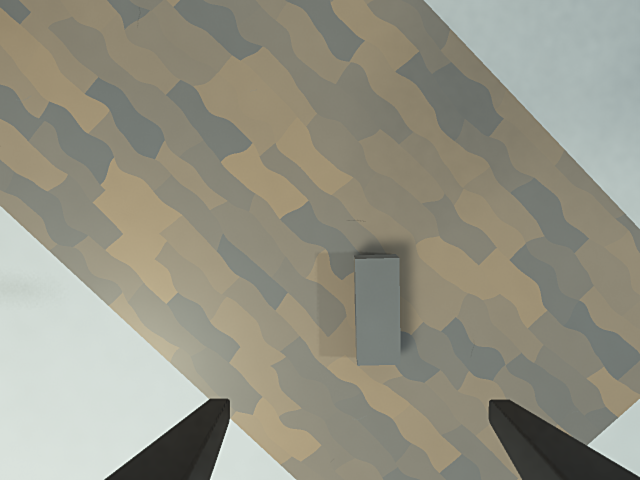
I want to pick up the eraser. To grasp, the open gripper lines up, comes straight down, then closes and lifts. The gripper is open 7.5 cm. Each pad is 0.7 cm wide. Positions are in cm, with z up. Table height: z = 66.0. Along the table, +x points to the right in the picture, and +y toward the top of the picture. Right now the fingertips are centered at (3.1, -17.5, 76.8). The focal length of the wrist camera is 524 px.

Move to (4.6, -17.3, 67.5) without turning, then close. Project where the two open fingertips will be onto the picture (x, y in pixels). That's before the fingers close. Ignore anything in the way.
(298, 317) and (460, 317)

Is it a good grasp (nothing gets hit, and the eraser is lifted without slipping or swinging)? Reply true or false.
false
